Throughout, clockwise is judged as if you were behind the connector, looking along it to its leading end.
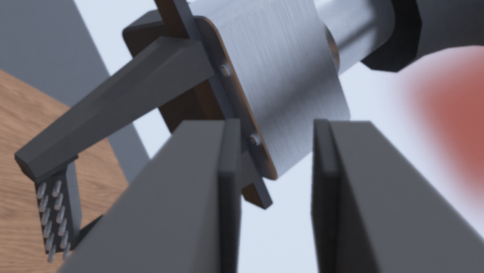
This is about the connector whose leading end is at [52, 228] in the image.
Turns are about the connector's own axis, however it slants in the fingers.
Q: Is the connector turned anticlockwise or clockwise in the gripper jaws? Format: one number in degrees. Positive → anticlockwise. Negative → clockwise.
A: 20
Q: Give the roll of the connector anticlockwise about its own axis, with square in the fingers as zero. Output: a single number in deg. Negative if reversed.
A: 20
